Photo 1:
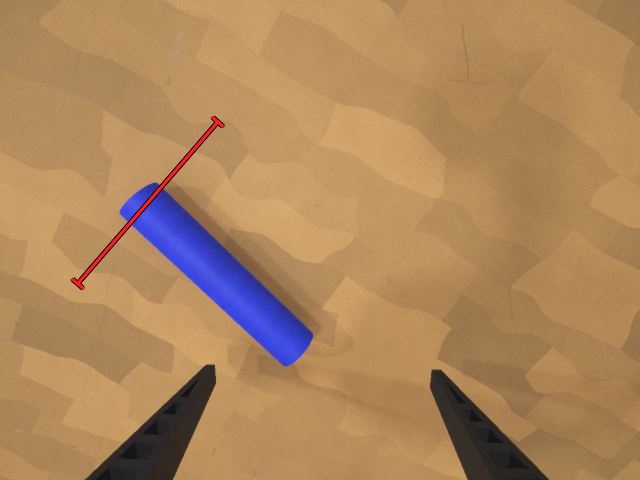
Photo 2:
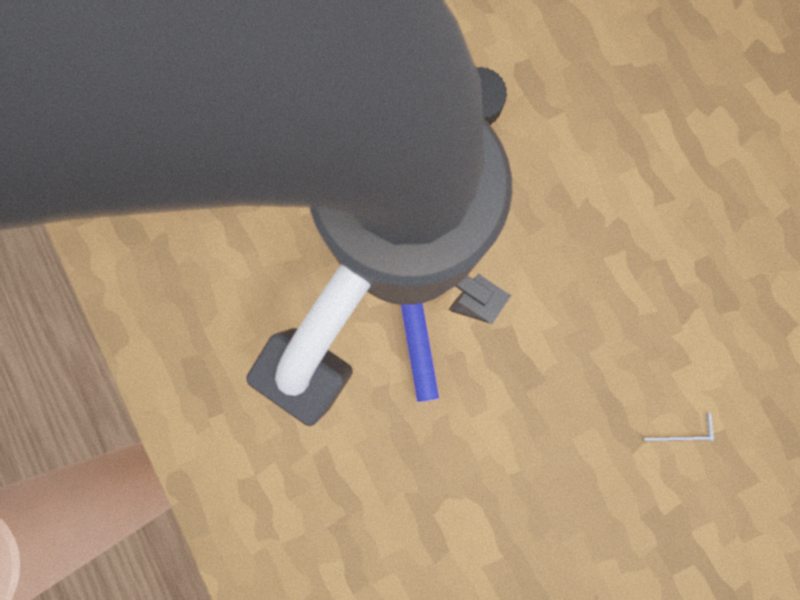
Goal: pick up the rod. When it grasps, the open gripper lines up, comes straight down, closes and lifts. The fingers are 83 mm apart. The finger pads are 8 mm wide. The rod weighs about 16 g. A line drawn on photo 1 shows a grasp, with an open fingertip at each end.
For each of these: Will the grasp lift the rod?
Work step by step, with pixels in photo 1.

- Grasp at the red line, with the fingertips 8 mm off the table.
Open fingertips: (77, 283) and (217, 121)
Way in: clear.
The fingers overlap it by 9 mm from their tips.
Width at the pads: 16 mm
Once gripped, the pads press on it head-on.
Weight: about 16 g
Center of mass: (222, 277), 39 mm horizontally from the middle of where it's gripped
The pads can hold that.
Answer: Yes.
